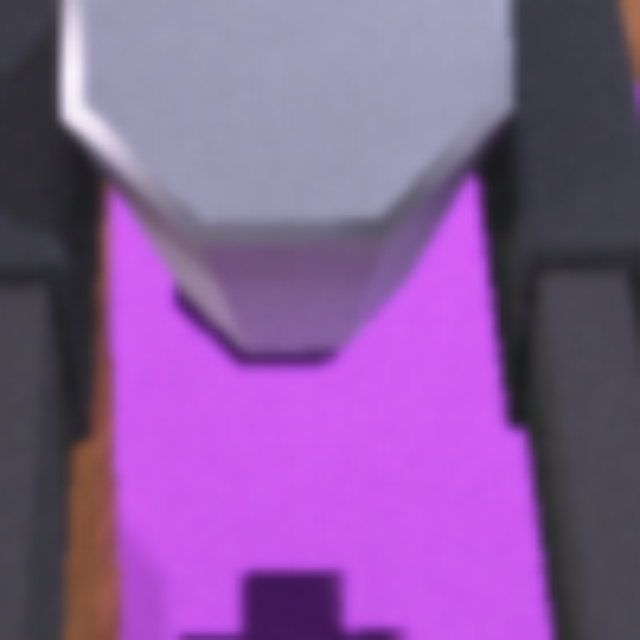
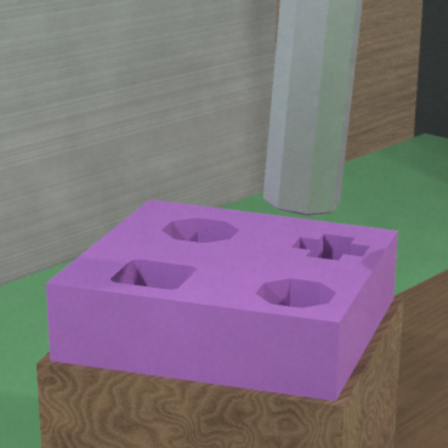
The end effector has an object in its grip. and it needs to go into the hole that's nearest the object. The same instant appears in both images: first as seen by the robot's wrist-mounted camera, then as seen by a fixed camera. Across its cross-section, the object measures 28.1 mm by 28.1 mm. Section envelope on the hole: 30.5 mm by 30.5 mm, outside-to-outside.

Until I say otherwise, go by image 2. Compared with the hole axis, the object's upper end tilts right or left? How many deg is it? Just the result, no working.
Right, 4 degrees

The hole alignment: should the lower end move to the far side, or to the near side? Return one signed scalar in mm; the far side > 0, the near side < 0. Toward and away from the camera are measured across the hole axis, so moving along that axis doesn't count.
-0.7

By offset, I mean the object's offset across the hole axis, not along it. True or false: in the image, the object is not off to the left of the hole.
True

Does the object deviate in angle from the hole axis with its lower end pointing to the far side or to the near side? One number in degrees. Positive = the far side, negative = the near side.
1

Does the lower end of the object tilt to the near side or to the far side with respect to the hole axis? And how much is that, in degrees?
Far side, 1 degree

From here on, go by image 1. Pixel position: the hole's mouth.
(280, 259)

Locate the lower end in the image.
(292, 236)

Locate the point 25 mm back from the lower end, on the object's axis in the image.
(291, 211)

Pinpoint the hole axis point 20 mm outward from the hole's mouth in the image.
(289, 244)

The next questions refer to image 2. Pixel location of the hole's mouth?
(296, 292)

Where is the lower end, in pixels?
(301, 203)

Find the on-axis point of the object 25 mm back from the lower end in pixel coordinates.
(307, 141)

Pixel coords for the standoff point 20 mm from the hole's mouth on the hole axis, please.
(297, 245)

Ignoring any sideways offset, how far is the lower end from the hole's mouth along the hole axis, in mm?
37.4 mm

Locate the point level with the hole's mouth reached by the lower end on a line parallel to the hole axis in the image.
(298, 292)

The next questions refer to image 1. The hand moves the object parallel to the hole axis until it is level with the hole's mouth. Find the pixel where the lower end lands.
(274, 266)
